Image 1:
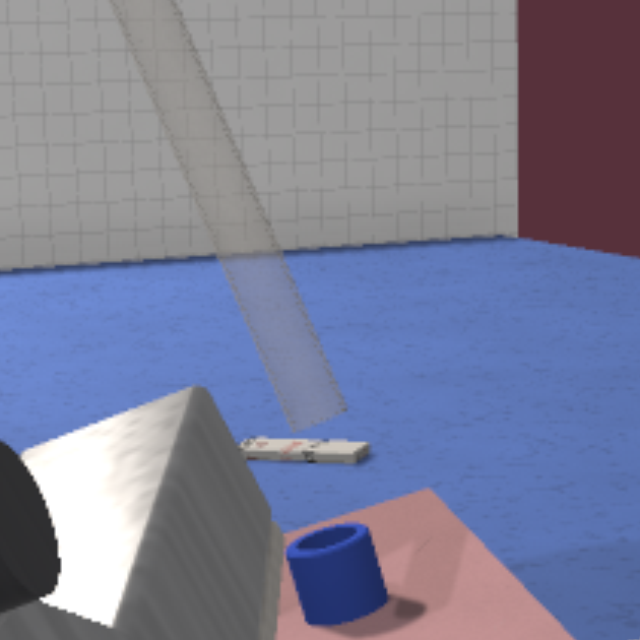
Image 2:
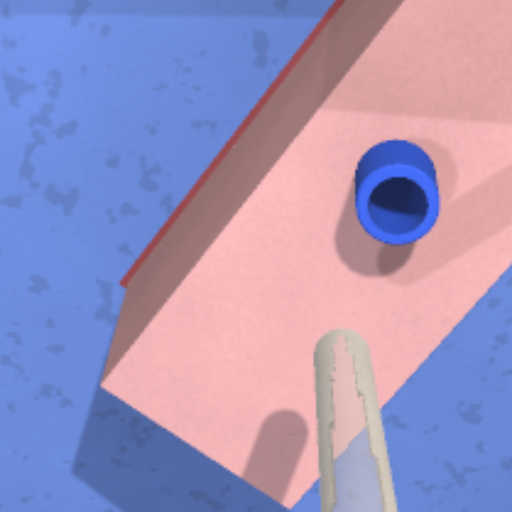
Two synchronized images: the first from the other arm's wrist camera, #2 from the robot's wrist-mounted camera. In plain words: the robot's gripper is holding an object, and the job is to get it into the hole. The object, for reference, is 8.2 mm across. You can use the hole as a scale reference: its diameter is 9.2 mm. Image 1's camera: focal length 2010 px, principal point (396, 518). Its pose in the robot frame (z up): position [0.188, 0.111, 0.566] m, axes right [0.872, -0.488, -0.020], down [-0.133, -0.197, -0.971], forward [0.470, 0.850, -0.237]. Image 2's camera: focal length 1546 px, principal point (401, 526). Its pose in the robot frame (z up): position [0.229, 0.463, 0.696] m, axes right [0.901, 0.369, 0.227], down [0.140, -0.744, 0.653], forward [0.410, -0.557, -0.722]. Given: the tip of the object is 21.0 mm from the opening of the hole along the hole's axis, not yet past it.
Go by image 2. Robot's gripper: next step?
Tilt the object's tail end 2 deg left and 11 deg away from the camera, pivoting on its leading end. Move the object 9 mm right and 14 mm toward the camera. Then push it straight in.
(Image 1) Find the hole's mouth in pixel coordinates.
(326, 538)
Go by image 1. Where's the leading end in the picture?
(320, 420)
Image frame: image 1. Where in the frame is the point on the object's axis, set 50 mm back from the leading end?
(174, 76)
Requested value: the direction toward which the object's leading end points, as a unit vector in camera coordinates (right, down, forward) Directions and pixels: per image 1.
[0.39, 0.92, 0.12]
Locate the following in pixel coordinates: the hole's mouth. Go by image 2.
(397, 206)
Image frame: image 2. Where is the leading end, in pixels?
(341, 356)
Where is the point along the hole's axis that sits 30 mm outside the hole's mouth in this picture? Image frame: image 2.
(405, 287)
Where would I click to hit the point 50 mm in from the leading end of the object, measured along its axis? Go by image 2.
(354, 470)
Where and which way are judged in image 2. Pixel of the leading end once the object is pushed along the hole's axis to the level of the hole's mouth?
(341, 295)
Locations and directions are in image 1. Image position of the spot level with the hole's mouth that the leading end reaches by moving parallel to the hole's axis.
(361, 562)
